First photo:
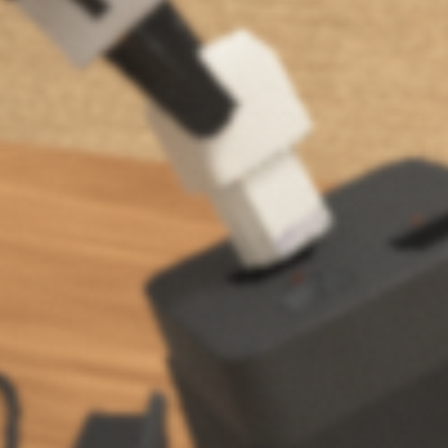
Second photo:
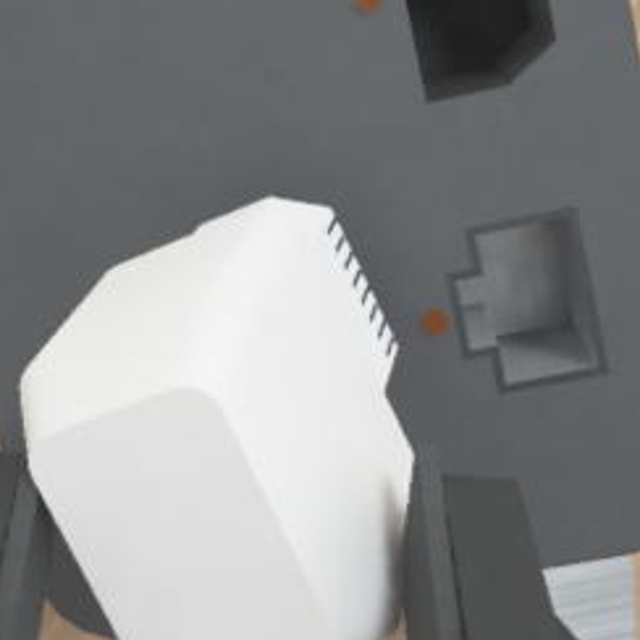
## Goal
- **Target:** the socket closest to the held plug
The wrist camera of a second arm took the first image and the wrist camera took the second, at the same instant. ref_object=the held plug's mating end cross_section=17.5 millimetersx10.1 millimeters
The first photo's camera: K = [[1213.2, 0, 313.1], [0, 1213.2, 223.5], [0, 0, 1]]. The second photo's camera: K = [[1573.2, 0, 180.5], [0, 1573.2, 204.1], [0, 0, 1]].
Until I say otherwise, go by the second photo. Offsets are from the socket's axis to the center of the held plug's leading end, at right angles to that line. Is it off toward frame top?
Yes
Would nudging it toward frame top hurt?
Yes
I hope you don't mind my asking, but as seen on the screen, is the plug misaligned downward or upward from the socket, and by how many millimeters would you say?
Upward, 5.0 mm
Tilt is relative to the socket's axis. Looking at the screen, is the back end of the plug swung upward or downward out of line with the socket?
downward
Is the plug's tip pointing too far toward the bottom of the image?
No
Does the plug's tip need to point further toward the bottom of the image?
Yes
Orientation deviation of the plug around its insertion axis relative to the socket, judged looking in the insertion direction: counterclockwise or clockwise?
counterclockwise
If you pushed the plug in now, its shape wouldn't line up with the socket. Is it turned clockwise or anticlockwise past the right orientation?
It's turned anticlockwise past it.
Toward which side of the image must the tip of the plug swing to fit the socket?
Left
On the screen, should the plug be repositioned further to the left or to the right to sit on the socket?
It should be repositioned further to the left.
